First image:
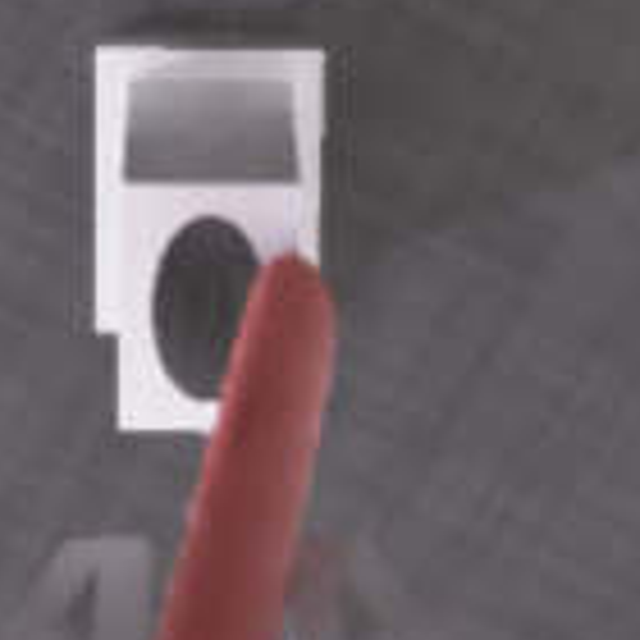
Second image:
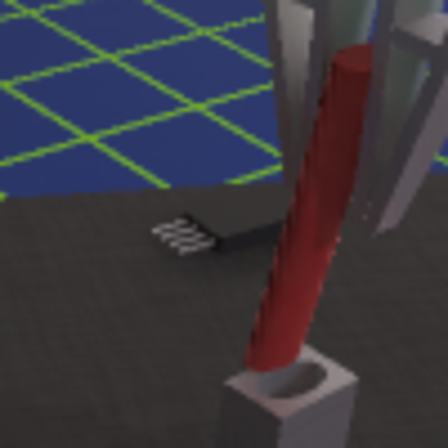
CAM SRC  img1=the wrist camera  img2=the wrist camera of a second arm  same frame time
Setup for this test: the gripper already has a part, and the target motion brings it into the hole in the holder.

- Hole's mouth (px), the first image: x=208, y=309
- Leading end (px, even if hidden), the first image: x=290, y=331
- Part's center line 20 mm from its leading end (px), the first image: x=252, y=495
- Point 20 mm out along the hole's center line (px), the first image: x=209, y=460
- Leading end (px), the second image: x=271, y=357
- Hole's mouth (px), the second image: x=292, y=379
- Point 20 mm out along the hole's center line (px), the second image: x=314, y=245
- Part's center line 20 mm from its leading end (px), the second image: x=311, y=232
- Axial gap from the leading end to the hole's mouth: 0.5 mm
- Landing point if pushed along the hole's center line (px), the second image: x=271, y=360
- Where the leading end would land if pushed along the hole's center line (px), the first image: x=290, y=328
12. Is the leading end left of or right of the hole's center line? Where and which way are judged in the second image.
Left
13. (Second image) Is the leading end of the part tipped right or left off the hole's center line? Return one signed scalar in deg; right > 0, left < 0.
-7
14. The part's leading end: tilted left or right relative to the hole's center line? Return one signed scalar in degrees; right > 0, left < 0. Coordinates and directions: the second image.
-7
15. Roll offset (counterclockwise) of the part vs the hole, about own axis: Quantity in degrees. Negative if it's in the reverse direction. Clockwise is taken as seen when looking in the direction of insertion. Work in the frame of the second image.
1
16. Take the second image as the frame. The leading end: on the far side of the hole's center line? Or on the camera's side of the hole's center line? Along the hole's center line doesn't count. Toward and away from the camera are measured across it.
Far side
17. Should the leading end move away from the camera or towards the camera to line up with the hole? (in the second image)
Towards
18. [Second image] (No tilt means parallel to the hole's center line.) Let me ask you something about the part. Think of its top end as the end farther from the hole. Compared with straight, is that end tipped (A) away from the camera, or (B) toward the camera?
B
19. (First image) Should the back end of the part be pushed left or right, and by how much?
Right, 7°
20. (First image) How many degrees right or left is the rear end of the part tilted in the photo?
7° left.
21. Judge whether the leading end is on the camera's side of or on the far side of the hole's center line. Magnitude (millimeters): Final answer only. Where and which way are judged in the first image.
1.4 mm to the far side
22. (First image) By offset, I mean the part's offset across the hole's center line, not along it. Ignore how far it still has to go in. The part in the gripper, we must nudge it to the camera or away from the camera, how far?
To the camera, 1.4 mm.
